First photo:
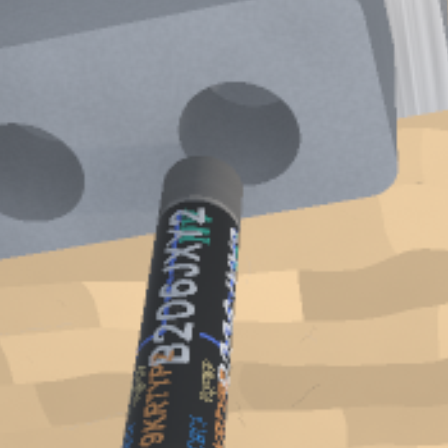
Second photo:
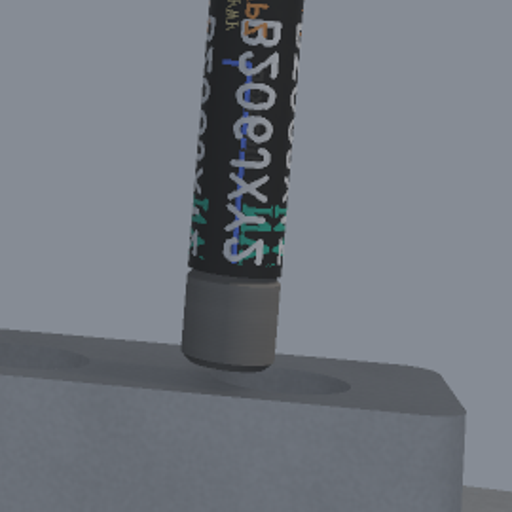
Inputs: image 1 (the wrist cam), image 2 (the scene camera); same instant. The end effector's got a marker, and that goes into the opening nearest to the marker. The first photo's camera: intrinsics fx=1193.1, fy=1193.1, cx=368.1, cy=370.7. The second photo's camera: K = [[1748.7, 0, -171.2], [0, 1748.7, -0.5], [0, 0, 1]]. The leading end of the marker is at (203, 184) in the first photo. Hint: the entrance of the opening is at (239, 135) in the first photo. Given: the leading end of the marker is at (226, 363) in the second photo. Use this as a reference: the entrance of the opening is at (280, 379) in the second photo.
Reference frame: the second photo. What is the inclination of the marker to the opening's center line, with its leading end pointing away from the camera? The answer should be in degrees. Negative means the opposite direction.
0.4

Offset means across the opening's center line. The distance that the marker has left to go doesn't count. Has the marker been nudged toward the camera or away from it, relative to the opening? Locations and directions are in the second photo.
Toward it

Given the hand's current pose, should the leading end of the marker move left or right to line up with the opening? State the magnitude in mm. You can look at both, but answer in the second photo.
6.4 mm right

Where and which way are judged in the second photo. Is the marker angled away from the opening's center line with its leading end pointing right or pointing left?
left

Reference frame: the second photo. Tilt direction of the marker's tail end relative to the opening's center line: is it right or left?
right
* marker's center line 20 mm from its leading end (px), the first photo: (193, 275)
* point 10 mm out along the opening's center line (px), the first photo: (233, 177)
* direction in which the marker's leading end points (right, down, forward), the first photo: [-0.03, -0.70, 0.72]
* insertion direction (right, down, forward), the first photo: [0.00, -0.70, 0.72]
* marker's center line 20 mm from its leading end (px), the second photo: (240, 200)
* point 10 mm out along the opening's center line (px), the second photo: (284, 299)
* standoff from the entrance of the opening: 2.3 mm
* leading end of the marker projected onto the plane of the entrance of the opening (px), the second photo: (225, 382)
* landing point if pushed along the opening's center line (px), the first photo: (205, 175)

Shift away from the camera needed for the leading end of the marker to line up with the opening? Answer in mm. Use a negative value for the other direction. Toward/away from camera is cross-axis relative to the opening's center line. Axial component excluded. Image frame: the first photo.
-7.6

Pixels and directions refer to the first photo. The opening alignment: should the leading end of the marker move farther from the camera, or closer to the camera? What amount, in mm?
7.6 mm closer
